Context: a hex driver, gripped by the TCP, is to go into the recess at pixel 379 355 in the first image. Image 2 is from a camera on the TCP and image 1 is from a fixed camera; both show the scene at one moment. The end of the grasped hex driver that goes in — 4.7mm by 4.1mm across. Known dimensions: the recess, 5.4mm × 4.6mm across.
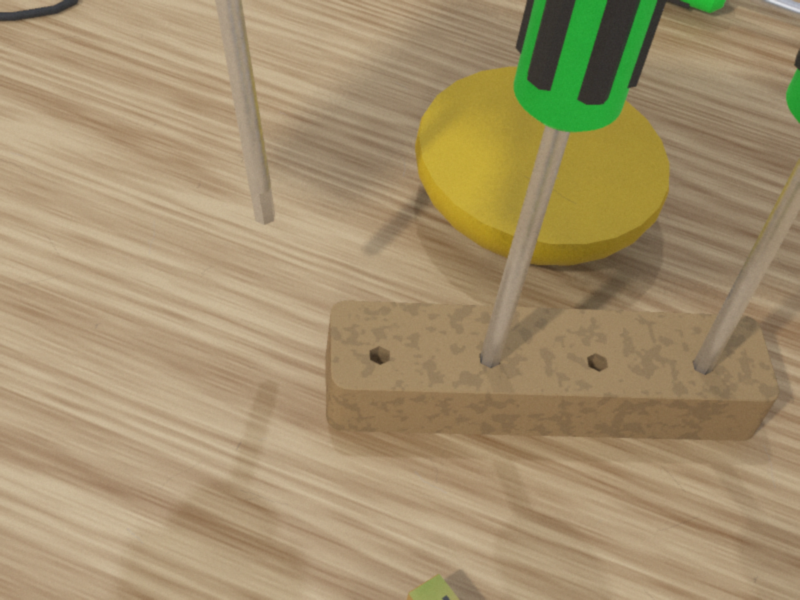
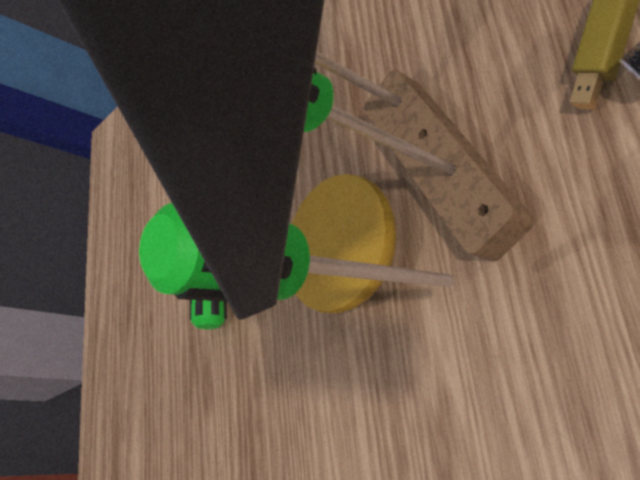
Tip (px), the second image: (449, 280)
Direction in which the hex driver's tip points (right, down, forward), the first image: [0.03, 0.62, 0.78]
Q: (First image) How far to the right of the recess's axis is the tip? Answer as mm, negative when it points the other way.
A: -28
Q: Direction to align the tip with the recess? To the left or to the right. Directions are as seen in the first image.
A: Right
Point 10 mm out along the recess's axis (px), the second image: (468, 204)
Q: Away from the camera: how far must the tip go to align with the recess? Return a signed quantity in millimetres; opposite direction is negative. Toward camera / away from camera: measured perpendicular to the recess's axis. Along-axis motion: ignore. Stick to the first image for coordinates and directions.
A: -16
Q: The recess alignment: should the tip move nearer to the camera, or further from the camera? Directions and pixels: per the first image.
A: Nearer
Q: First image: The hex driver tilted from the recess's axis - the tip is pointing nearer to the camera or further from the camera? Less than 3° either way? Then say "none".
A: none
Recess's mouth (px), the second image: (482, 210)
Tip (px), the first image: (265, 217)
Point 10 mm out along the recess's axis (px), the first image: (384, 328)
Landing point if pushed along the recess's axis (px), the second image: (487, 291)
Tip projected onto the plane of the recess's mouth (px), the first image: (262, 289)
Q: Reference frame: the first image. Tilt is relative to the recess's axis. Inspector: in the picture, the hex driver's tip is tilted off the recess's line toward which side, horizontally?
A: Right
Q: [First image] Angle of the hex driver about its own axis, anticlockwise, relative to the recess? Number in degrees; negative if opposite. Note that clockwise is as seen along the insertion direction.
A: -4
